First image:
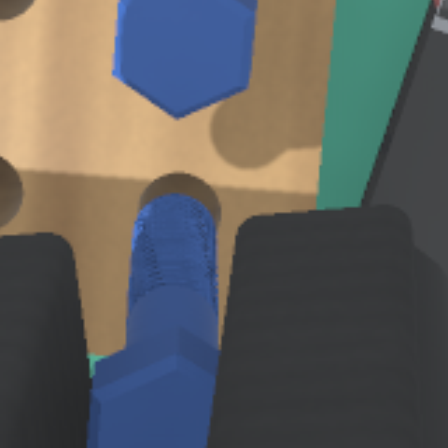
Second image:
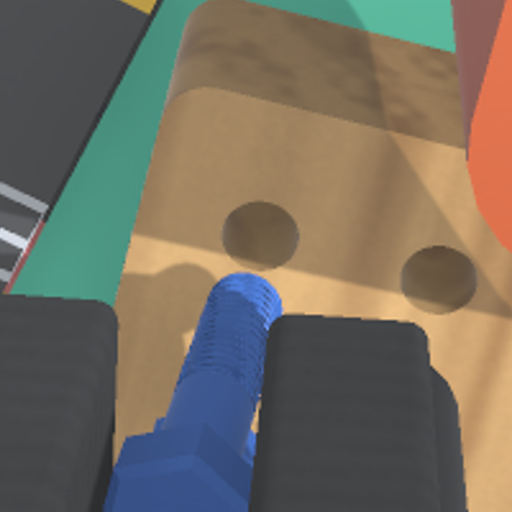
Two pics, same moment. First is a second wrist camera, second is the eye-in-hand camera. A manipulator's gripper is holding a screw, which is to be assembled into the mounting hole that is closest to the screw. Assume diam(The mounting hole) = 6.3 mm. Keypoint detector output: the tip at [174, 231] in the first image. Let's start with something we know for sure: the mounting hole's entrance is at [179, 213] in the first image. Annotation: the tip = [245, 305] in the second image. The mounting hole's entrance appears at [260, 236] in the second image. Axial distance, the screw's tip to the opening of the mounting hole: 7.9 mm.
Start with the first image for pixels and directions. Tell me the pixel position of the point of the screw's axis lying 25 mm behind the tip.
[170, 407]

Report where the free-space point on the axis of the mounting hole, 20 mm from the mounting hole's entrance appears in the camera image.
[148, 326]

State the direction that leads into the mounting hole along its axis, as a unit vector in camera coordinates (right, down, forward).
[0.05, -0.12, 0.99]

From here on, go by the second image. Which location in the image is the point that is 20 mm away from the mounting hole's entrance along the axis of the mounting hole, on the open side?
[243, 376]

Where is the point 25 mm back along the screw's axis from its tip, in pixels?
[186, 491]

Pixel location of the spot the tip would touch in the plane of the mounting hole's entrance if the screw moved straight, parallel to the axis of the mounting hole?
[251, 253]

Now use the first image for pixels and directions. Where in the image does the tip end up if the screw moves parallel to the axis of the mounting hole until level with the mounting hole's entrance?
[185, 191]

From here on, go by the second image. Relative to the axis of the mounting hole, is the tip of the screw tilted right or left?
Right

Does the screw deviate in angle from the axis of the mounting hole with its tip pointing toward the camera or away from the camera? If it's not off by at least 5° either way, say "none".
none

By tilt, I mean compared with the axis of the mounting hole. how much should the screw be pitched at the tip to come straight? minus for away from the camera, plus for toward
+2°

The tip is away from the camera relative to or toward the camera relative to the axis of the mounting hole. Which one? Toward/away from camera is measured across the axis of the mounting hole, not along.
Away
